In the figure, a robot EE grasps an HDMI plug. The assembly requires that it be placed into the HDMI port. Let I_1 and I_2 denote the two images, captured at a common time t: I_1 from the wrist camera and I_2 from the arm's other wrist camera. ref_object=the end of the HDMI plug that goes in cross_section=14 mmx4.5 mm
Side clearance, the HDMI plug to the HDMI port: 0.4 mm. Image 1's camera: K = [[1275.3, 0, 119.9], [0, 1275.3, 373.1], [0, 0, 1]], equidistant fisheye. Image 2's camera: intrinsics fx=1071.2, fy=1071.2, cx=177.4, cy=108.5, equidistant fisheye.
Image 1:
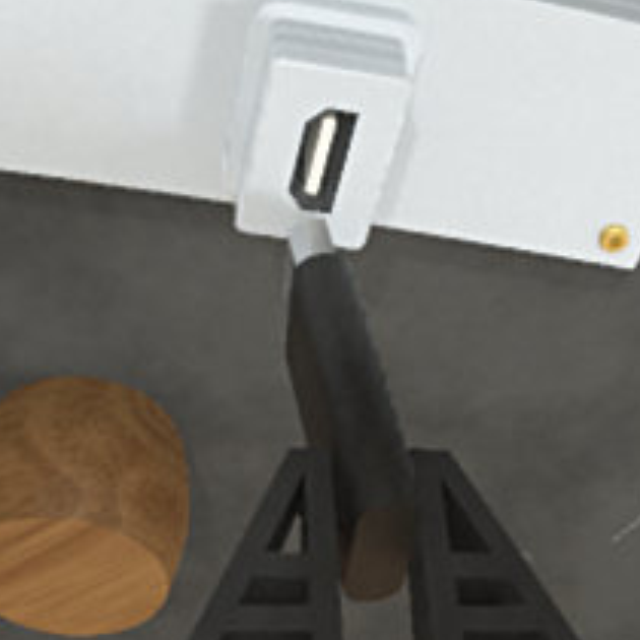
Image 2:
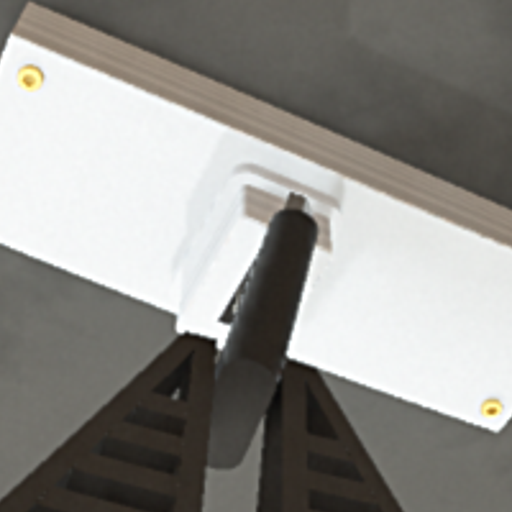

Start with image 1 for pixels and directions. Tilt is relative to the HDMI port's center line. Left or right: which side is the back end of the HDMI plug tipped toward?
Right

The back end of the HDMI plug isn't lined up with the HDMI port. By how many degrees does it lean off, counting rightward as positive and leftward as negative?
+10°

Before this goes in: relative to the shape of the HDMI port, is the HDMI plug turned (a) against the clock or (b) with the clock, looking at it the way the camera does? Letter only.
a

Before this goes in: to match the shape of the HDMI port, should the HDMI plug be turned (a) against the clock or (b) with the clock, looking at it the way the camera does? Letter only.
b

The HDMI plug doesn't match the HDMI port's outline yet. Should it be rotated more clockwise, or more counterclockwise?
It should be rotated more clockwise.

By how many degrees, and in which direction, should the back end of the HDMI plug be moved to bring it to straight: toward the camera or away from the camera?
2°, toward the camera

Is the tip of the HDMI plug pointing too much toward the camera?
Yes

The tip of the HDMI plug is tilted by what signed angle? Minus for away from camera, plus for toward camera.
+2°

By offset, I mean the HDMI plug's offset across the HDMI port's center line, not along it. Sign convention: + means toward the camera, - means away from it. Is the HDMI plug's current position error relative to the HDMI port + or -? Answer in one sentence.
The error is -.

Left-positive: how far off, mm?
2.7 mm

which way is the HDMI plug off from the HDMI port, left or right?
left
